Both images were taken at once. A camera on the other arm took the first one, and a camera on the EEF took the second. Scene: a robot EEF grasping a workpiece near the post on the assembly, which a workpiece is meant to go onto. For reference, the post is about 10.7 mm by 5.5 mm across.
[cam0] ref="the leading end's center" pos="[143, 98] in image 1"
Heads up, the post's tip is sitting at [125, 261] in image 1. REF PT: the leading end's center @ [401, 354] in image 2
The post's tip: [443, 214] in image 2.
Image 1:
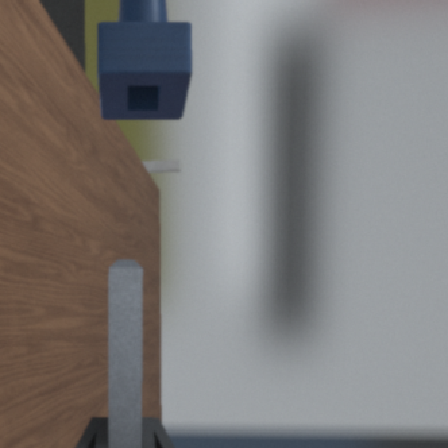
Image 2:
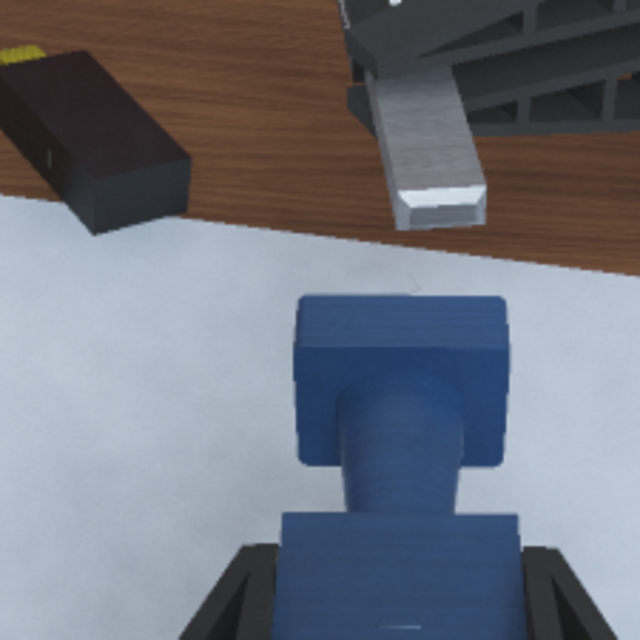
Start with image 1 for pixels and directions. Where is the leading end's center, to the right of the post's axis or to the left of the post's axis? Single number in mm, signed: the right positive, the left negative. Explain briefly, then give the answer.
Leading end at [143, 98], post at [125, 261]
Gap along the axis ≈ 29.2 mm
Pushed straight on, it lands at [142, 263]
Its miss has a component of 16.3 px to the right
Scale that way ≈ 5.68 px/mm
Offset = 16.3 / 5.68 = 2.9 mm
So: 2.9
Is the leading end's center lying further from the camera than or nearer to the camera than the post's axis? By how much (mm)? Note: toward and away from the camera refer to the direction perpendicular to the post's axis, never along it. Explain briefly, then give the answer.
Image 1: leading end at [143, 98], post at [125, 261]
Image 2: leading end at [401, 354], post at [443, 214]
Let g be the gap along the axis, d the offset away from image 1's camera, and s the offset to the right in image 1
s ≈ 2.9 mm
In image 1 it looks 28.7 mm out along the axis: 1.0 g - 0.05 d = 28.7
In image 2 it looks -7.7 mm across the axis (right is positive): -0.97 d + 0.24 s = -7.7
Solving: g = 29.1 mm, d = 8.7 mm
So: 8.7 mm further
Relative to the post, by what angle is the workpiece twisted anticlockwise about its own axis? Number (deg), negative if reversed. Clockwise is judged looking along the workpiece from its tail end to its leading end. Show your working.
Across its leading end, its midline runs from [99, 98] to [187, 98]
Matched to the post, that would run from [99, 98] to [187, 98]
So it's rolled about 0°
So: 0
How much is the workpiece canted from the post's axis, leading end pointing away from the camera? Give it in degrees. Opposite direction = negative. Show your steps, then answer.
Leading end at [143, 98]
10 mm back along its center line: [143, 43]
If it were straight, that would be at [143, 40]
The difference has a component of 2.6 px further from the camera
At about 2.02 px/mm, that's 2.6 / 2.02 = 1.3 mm
Its tail end leans asin(1.3 / 10) = 7° that way, so its leading end points nearer to the camera
So: -7
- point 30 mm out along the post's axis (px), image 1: [126, 79]
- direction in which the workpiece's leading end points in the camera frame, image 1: [0.00, 1.00, -0.03]
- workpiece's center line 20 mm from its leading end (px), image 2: [400, 491]
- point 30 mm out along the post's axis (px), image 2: [484, 375]
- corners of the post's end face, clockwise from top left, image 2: [410, 207], [476, 202], [475, 222], [410, 226]
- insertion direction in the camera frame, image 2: [-0.11, -0.66, 0.75]
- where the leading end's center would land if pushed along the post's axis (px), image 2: [371, 198]
